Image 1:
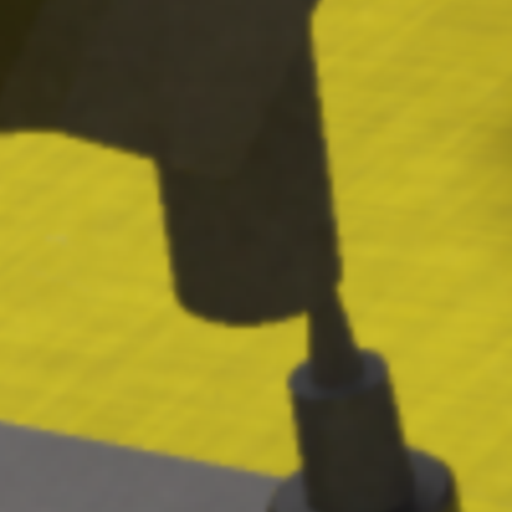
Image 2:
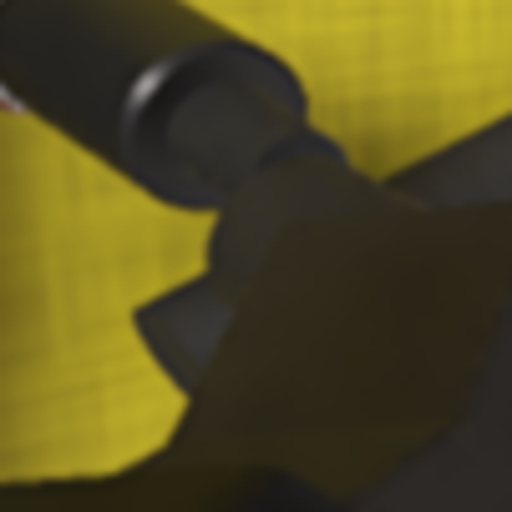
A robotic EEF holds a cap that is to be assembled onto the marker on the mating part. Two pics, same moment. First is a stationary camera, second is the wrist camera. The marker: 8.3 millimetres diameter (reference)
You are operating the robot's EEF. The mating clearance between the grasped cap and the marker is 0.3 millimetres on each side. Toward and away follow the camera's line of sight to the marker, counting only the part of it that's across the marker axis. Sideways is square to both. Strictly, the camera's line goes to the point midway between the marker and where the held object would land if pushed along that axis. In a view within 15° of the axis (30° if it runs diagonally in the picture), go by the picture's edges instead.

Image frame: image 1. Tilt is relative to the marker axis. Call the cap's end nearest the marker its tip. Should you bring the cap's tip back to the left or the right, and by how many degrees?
The right, 3.1°
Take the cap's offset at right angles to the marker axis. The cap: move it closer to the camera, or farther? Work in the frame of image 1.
Closer
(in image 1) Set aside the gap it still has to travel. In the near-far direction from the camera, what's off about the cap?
It's too far from the camera.
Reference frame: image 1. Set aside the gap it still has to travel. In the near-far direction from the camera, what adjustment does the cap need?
Move it nearer the camera.
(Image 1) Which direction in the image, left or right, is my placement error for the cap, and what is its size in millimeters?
Left, 4.4 mm
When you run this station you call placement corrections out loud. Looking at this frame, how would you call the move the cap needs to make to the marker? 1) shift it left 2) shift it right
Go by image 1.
2
